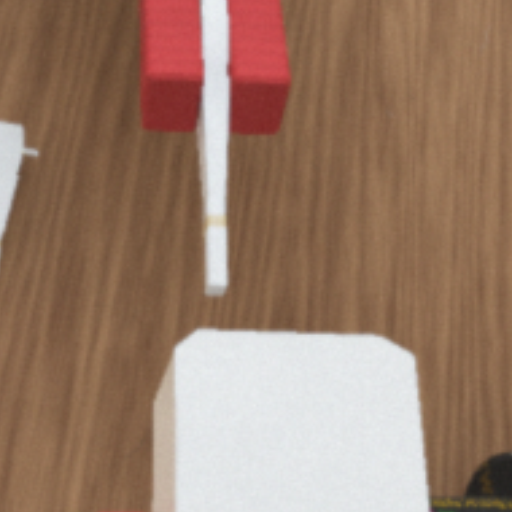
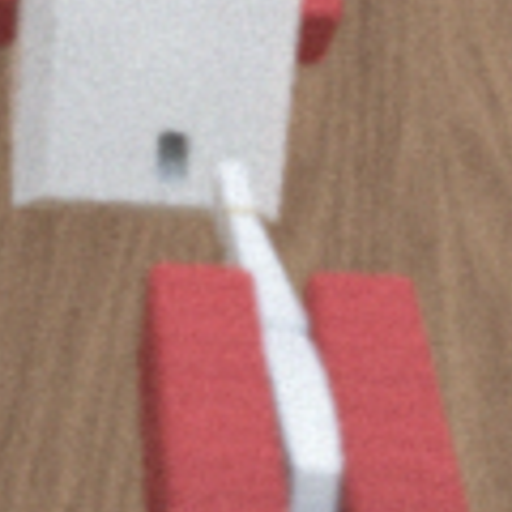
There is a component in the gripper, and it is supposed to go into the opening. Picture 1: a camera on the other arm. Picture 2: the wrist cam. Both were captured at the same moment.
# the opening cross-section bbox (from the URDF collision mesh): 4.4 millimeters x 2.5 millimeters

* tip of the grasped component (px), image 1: x=216, y=290
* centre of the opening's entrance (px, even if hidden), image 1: x=244, y=373
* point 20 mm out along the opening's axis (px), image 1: x=238, y=194
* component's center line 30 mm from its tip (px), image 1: x=210, y=40
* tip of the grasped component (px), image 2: x=227, y=185
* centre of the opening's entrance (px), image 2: x=172, y=157
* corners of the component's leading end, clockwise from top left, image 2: x=216, y=160, x=243, y=161, x=238, y=210, x=211, y=209
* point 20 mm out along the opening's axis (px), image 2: x=200, y=301
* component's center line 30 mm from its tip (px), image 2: x=293, y=450
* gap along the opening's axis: 8.2 mm
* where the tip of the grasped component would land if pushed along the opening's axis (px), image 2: x=214, y=133
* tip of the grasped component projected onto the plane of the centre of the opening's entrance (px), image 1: x=217, y=367

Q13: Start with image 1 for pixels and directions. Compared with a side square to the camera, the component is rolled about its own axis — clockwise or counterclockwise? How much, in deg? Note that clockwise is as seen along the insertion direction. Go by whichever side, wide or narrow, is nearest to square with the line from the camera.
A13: Unclear from this view: somewhere between 3° clockwise and 31° counterclockwise. I'd look again from closer, or from another side.

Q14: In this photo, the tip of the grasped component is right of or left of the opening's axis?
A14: left

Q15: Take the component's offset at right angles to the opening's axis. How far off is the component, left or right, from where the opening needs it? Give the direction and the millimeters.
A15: 2.7 mm left

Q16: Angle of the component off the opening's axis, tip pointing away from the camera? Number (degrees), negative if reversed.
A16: 0

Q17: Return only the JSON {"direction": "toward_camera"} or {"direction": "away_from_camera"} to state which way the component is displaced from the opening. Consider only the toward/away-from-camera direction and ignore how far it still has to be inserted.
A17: {"direction": "toward_camera"}

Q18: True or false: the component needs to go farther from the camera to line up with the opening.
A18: True
